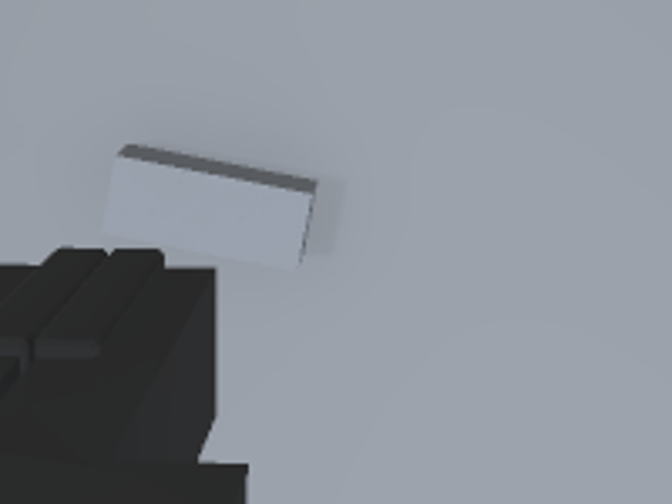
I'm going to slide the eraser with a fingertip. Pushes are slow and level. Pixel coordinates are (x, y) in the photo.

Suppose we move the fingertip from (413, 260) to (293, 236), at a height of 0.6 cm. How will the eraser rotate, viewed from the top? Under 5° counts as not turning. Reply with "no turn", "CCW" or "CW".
no turn
